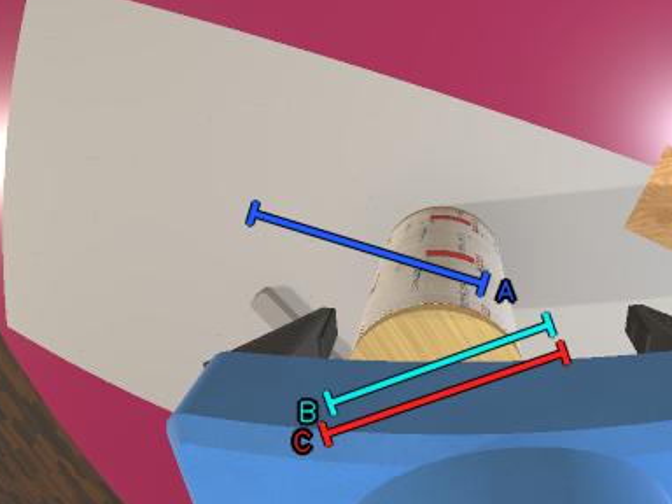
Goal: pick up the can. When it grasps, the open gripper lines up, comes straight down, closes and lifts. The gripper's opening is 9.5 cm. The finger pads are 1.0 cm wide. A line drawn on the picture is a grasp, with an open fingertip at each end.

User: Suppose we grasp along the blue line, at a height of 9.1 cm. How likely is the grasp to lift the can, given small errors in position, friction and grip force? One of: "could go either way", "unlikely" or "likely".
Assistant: unlikely
